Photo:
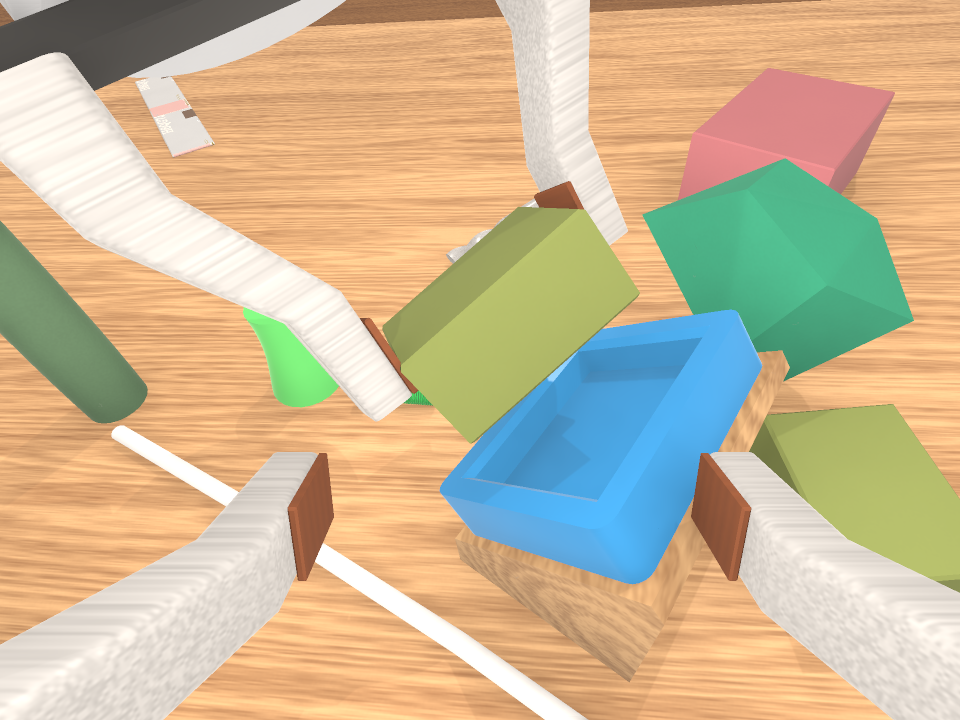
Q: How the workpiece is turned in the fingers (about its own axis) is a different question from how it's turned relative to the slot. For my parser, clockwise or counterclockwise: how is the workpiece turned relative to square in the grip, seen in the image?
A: clockwise
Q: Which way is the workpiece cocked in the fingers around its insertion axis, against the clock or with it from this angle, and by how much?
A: With the clock, 14°
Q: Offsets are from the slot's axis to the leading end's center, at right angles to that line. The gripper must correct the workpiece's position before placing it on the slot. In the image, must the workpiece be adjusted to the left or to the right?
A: To the right
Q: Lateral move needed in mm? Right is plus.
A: 3.7 mm
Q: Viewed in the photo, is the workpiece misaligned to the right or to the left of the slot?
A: Left
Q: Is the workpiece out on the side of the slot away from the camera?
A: Yes
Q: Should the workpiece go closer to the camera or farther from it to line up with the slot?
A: Closer
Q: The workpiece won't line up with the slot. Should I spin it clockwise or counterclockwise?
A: Spin it 29° counterclockwise.
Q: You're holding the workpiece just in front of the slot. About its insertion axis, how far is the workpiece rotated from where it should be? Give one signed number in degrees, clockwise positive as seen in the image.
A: +29°
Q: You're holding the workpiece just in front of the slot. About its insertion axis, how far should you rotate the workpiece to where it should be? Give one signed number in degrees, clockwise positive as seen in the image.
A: -29°
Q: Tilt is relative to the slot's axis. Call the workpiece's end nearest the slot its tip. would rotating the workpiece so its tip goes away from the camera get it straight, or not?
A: no
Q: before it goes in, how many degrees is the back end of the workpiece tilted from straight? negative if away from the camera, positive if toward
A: +4°
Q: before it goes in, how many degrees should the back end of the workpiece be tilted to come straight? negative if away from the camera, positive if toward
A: -4°
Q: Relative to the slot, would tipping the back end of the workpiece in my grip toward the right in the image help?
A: Yes
